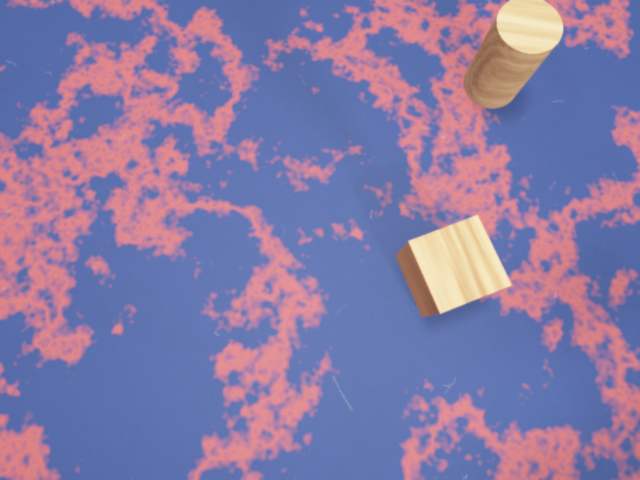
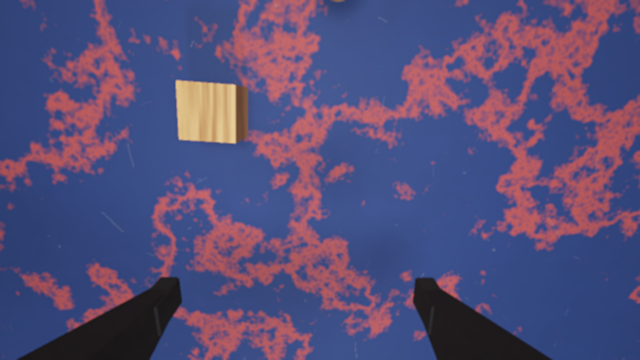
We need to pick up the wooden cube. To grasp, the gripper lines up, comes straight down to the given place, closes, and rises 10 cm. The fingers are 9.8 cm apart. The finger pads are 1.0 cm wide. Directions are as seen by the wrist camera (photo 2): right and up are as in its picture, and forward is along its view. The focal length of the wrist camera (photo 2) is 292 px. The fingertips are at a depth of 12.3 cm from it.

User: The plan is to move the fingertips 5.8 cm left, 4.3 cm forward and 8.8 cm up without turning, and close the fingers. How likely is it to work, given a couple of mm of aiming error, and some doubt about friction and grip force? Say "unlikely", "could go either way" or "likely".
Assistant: could go either way

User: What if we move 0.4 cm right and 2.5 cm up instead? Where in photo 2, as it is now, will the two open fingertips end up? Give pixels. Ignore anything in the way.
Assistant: [191, 229] and [423, 231]

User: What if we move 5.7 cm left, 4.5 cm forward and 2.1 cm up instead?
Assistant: [118, 224] and [289, 225]

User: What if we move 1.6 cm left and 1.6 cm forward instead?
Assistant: [163, 277] and [369, 277]

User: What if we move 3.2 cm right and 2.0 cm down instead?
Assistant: [256, 338] and [487, 338]

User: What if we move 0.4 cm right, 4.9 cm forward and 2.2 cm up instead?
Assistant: [228, 221] and [394, 222]

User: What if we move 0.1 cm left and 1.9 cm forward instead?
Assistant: [196, 275] and [398, 275]

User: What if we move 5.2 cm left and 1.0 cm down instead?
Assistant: [57, 314] and [291, 313]

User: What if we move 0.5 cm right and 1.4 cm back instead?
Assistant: [175, 303] and [437, 304]
